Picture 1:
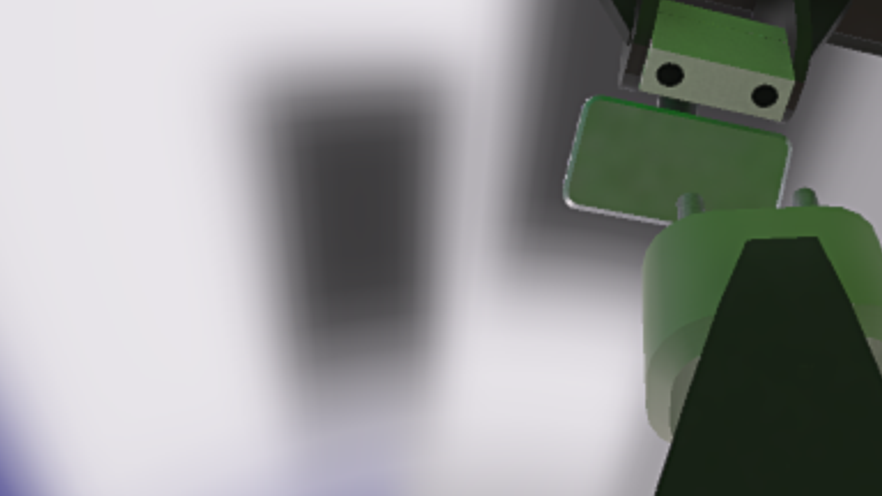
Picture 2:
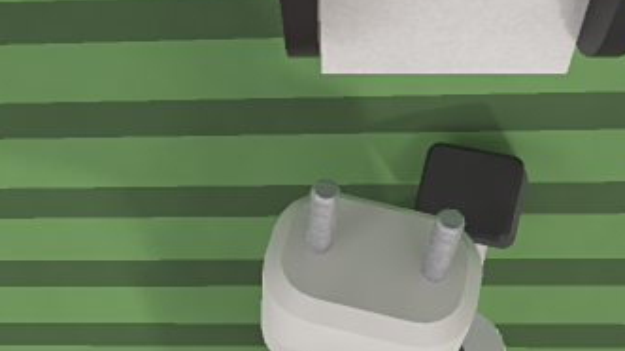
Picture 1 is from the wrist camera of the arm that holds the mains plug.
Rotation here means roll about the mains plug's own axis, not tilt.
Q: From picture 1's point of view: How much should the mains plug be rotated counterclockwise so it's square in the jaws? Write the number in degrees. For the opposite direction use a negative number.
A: 6

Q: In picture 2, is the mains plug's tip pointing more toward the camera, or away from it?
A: toward
